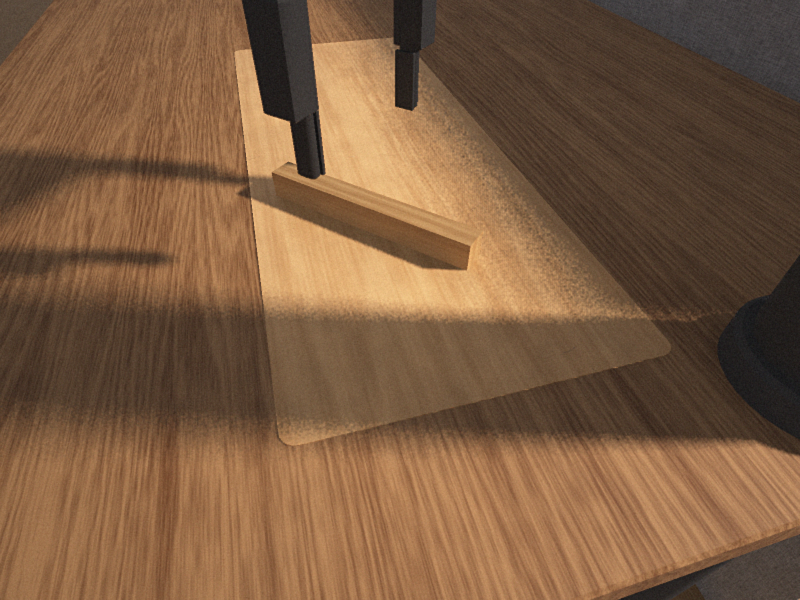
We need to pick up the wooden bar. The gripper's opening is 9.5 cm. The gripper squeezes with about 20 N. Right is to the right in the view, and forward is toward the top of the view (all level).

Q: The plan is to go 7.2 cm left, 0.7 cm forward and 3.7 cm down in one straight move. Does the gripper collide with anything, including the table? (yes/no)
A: no
